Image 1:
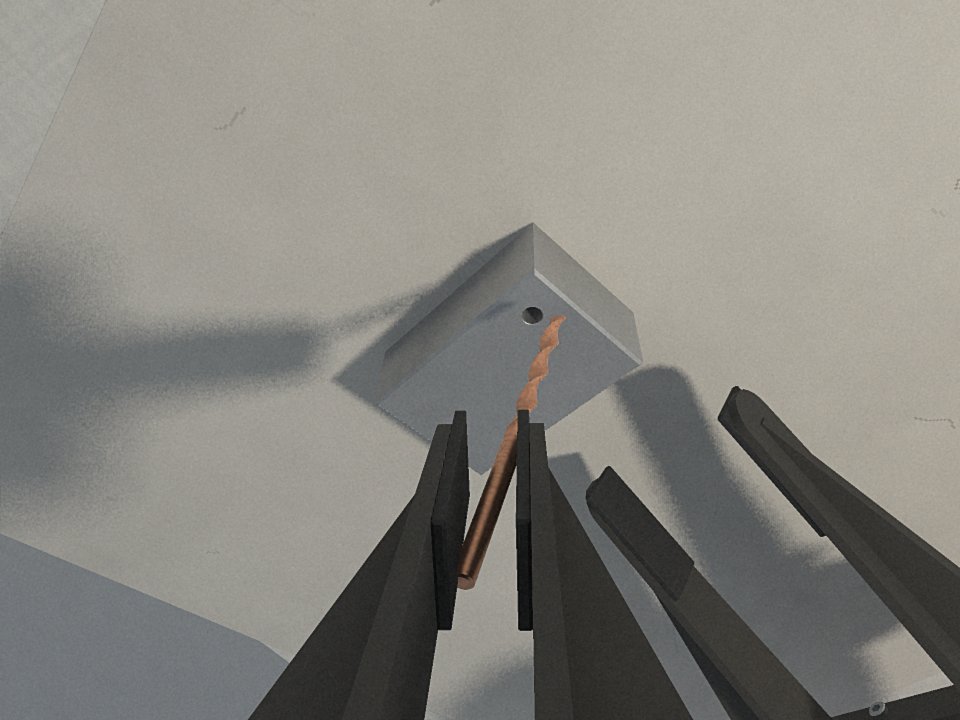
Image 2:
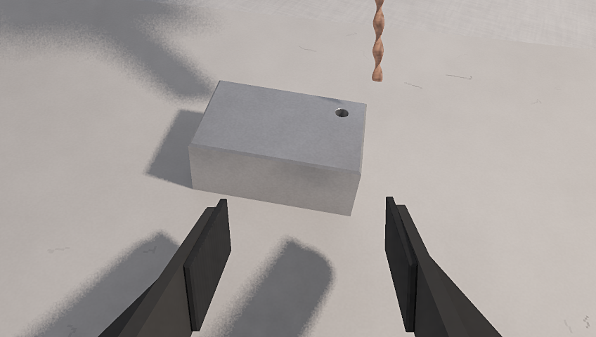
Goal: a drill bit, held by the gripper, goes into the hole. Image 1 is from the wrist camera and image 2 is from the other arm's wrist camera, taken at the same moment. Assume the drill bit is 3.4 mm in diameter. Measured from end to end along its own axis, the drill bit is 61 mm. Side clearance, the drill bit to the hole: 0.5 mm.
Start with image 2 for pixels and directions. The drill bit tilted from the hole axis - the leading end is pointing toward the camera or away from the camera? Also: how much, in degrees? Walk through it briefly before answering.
Leading end at [377, 80]
20 mm back along its center line: [378, 17]
If it were straight, that would be at [391, 22]
The difference has a component of 5.0 px away from the camera
At about 1.62 px/mm, that's 5.0 / 1.62 = 3.1 mm
Its rear end leans asin(3.1 / 20) = 9° that way, so its leading end points toward the camera
So: toward, 9 deg
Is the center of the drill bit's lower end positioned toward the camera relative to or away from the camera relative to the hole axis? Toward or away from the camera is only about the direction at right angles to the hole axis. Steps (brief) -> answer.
Image 2: leading end at [377, 80], hole at [341, 112]
Image 1: leading end at [557, 318], hole at [532, 315]
Let g be the gap along the axis, d the offset away from image 2's camera, and s the offset to the right in image 2
s ≈ 9.0 mm
In image 2 it looks 12.0 mm out along the axis: 0.79 g + 0.61 d - 0.02 s = 12.0
In image 1 it looks 0.7 mm out along the axis: 0.58 g - 0.63 d - 0.51 s = 0.7
Solving: g = 12.8 mm, d = 3.4 mm
So: away
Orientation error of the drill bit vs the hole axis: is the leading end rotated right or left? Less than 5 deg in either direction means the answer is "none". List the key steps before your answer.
Leading end at [377, 80]
20 mm back along its center line: [378, 17]
If it were straight, that would be at [391, 22]
The difference has a component of 13.3 px left
At about 3.46 px/mm, that's 13.3 / 3.46 = 3.8 mm
Its rear end leans asin(3.8 / 20) = 11° that way, so its leading end points right
So: right
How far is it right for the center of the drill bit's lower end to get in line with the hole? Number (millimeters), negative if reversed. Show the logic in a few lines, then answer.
Leading end at [377, 80], hole at [341, 112]
Gap along the axis ≈ 12.8 mm
Pushed straight in, it lands at [369, 112]
Its miss has a component of 26.9 px right
Scale that way ≈ 2.99 px/mm
Offset = 26.9 / 2.99 = 9.0 mm
So: -9.0
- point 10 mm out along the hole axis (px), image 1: [533, 344]
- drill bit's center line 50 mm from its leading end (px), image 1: [485, 517]
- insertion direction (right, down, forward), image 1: [0.04, -0.63, 0.78]
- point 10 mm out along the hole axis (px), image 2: [346, 88]
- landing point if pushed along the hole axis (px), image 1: [555, 282]
